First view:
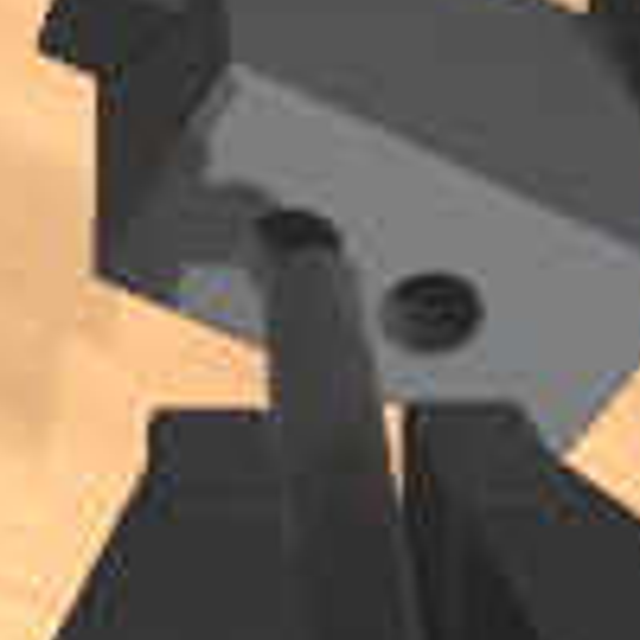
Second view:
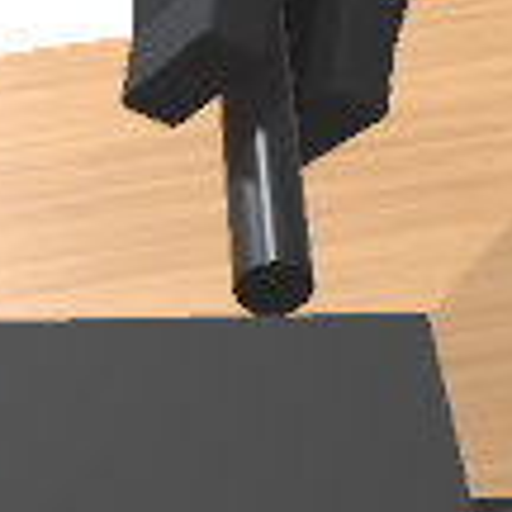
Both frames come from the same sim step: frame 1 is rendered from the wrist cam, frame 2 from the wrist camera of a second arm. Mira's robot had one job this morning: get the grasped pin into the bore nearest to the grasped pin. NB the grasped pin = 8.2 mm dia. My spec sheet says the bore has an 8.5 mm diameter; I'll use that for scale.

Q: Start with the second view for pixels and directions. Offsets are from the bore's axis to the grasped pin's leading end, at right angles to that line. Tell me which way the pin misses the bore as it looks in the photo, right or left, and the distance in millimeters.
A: Right, 1.6 millimeters
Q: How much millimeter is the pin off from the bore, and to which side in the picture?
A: 1.6 mm to the right
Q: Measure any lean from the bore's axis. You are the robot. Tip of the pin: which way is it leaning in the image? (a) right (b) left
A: b
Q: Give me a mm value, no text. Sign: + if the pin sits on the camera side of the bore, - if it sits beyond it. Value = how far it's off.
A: 3.6
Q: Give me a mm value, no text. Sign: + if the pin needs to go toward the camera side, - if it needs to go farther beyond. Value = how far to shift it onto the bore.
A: -3.6
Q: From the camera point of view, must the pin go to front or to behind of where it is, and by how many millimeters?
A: To behind, 3.6 mm
